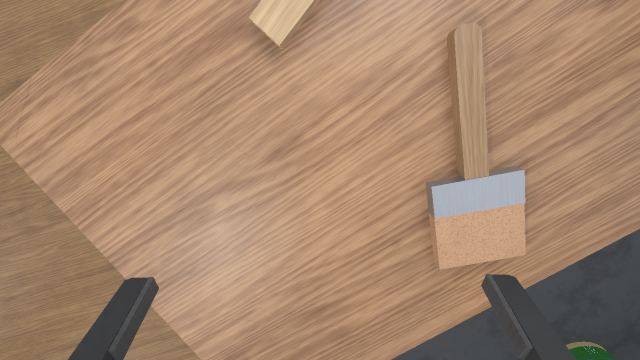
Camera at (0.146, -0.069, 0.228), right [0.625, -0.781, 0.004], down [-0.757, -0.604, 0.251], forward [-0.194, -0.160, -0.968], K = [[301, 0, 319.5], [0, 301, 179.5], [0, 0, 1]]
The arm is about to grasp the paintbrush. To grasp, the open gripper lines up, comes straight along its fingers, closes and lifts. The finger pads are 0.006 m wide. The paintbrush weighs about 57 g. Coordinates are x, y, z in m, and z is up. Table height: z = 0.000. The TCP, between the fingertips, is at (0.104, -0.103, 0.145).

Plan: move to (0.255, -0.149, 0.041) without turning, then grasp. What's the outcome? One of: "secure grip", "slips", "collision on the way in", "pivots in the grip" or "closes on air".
closes on air

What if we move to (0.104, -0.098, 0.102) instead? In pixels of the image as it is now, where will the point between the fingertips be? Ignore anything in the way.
(312, 219)
